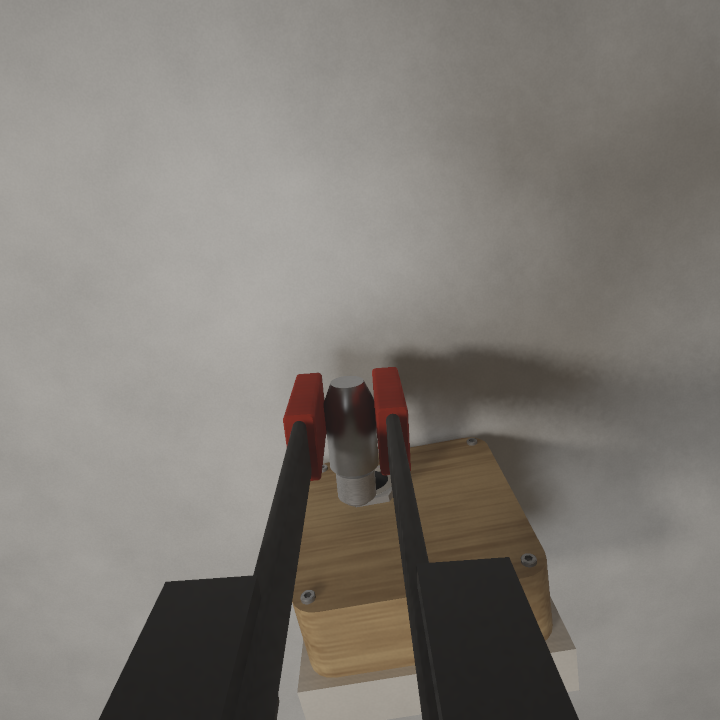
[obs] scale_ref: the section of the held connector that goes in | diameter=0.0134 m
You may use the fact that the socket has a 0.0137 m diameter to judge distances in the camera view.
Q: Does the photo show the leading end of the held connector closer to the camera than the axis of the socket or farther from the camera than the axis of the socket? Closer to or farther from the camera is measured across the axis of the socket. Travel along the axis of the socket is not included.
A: closer
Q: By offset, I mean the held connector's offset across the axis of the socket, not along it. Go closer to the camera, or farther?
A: Farther.
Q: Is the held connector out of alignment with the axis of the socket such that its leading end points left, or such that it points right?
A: left
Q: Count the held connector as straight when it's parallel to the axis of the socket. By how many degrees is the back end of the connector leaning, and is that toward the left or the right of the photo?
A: 7°, toward the right.
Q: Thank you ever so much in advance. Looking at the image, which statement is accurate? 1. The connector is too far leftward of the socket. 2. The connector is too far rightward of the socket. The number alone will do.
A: 1
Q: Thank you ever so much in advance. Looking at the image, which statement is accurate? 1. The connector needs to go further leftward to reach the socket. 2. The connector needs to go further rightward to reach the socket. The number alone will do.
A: 2
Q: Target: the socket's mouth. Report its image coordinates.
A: (370, 481)
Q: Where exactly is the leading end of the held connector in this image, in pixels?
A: (357, 498)
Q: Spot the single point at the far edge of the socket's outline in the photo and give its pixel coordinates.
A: (368, 472)
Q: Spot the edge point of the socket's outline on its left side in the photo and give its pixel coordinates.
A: (352, 485)
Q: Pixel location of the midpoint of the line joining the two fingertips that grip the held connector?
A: (349, 398)
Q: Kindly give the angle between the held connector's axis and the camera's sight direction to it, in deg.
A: 56°
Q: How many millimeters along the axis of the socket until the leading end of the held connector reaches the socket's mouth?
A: 3 mm
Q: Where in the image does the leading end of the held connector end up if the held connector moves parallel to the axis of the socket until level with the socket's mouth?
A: (359, 505)
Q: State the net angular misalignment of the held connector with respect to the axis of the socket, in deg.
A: 7°
